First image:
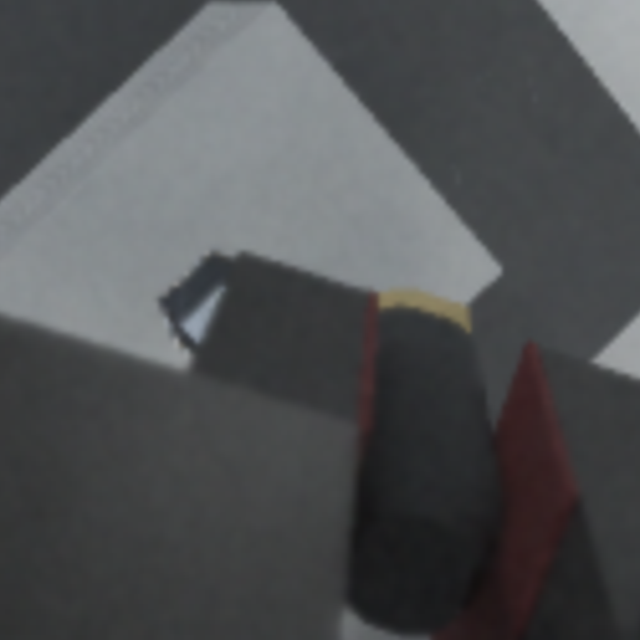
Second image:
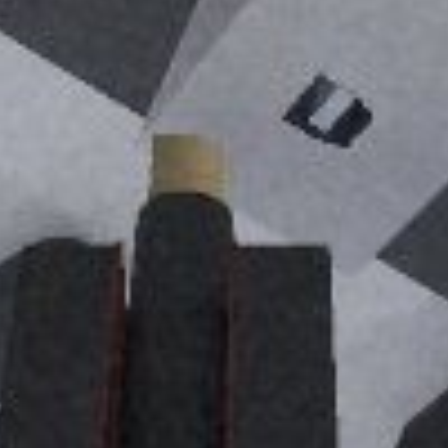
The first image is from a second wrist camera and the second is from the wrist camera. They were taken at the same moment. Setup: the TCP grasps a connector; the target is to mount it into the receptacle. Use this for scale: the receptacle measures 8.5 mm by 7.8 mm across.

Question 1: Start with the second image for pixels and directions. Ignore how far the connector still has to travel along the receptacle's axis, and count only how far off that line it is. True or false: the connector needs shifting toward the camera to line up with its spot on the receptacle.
True
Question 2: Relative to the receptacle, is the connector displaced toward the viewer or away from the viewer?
Away from the viewer
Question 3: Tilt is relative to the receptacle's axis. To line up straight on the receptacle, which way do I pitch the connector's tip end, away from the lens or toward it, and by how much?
Toward the lens, 12°
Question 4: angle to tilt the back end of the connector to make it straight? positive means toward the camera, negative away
-12°
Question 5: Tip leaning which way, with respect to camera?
Away from the camera.
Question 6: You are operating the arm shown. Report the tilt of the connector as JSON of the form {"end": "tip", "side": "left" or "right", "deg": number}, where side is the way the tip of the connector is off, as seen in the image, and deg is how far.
{"end": "tip", "side": "left", "deg": 11}
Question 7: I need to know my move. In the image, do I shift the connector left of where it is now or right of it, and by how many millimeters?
Right of it, 12.2 mm
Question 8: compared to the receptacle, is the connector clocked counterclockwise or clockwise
counterclockwise
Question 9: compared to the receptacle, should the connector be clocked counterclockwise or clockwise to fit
clockwise
